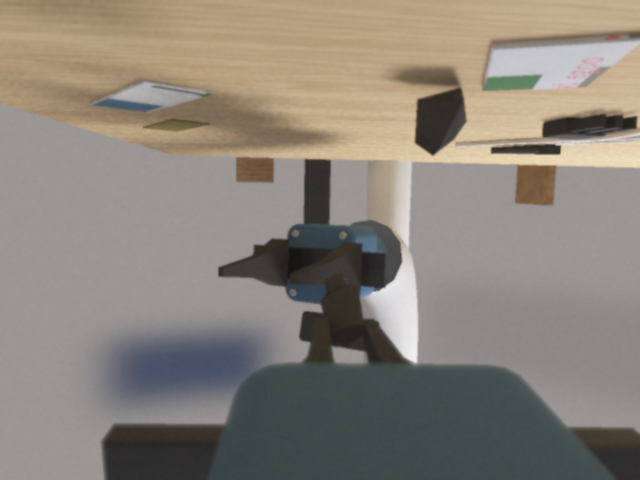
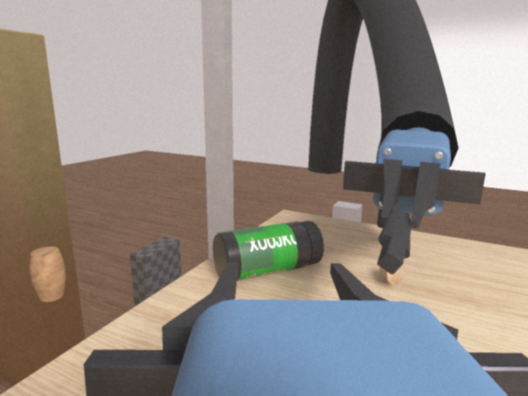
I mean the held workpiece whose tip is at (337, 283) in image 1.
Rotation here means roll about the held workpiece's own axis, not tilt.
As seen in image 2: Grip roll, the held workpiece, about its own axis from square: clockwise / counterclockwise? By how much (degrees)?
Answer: clockwise, 29.7°

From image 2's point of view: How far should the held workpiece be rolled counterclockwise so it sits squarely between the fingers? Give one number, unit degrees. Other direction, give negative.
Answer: 29.7

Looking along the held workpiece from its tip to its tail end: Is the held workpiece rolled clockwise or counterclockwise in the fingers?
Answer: clockwise
